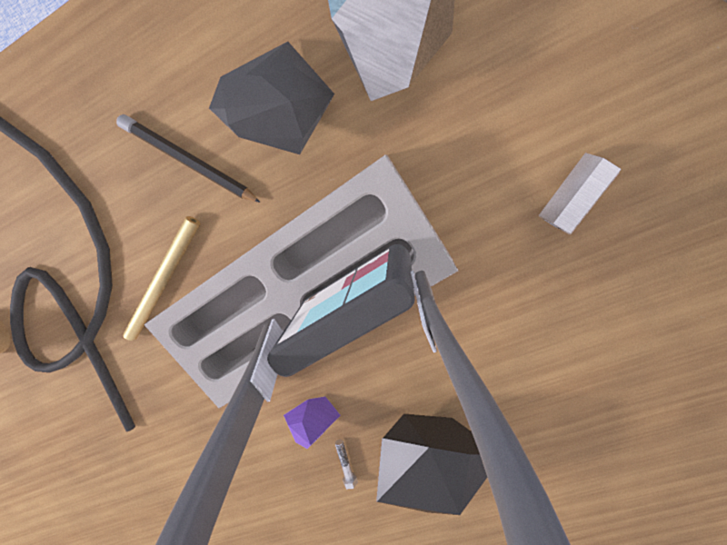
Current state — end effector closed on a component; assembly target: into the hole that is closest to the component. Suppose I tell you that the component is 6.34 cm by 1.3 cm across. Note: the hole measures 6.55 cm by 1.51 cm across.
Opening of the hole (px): (355, 280)
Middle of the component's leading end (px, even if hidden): (354, 283)
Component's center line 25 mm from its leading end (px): (347, 302)
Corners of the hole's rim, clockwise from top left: (297, 300), (402, 234), (419, 259), (313, 322)
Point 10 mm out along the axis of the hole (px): (353, 287)
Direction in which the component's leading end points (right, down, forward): [0.10, -0.31, 0.94]
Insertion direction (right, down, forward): [0.09, -0.31, 0.95]
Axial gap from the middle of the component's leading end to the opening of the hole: 1.9 mm
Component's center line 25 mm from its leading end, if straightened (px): (347, 302)
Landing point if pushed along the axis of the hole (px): (354, 281)

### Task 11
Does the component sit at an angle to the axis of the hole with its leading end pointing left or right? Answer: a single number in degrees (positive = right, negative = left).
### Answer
0

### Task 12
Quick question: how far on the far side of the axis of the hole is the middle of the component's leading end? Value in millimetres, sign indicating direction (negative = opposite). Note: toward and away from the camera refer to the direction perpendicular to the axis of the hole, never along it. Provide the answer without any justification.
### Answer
0.8

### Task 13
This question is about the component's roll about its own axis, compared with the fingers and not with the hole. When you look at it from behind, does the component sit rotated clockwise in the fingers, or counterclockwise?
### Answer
counterclockwise

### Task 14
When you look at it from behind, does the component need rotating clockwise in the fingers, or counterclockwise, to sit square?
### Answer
clockwise

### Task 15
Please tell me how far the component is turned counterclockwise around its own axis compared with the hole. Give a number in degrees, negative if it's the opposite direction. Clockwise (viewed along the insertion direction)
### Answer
0
